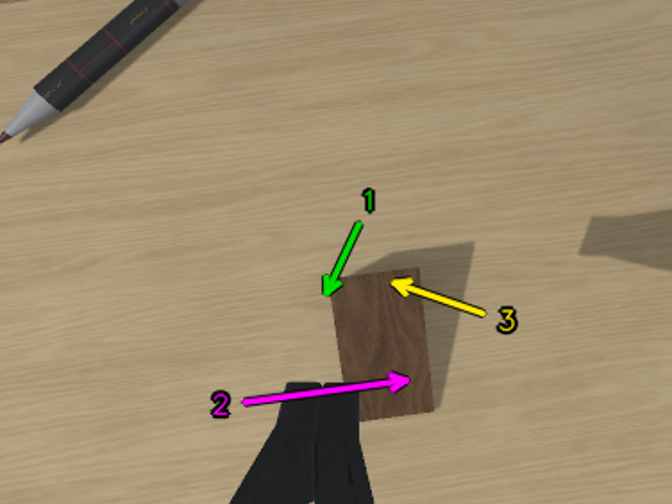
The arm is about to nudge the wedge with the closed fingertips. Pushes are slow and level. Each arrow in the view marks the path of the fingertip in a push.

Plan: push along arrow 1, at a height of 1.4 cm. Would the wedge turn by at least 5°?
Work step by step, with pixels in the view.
The push goes from (358, 224) to (326, 292).
In the view, it goes mostly down.
The center of mass is at (379, 327).
The push's line passes left of the center of mass.
Pushing down, left of the center of mass, turns it counterclockwise.
Answer: Yes
